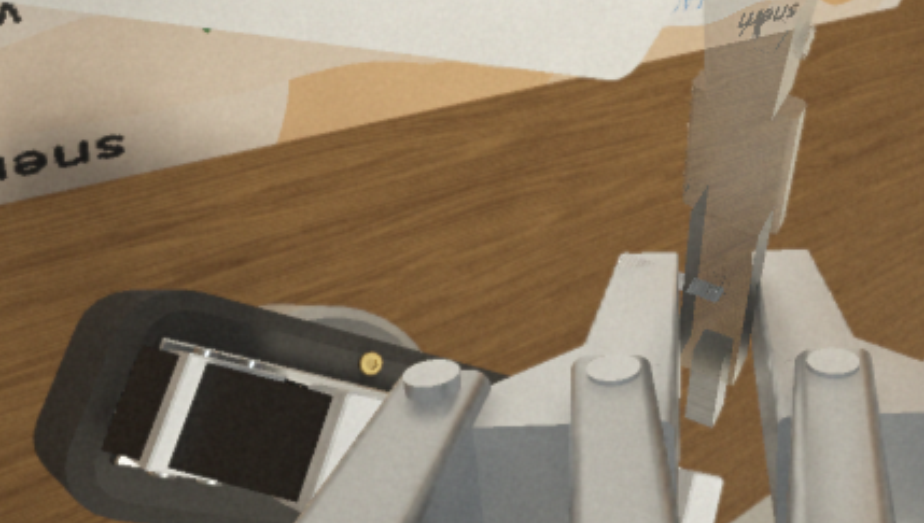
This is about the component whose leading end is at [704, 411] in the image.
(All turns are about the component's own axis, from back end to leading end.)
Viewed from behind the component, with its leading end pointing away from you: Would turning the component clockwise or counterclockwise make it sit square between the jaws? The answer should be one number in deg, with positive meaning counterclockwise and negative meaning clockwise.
24
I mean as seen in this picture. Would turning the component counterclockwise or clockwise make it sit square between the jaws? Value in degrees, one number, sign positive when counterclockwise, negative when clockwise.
24
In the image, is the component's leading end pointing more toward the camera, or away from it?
Away
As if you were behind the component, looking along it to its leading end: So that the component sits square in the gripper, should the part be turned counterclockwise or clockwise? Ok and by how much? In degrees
Counterclockwise, 24 degrees
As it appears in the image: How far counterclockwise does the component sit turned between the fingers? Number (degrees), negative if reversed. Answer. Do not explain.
-24
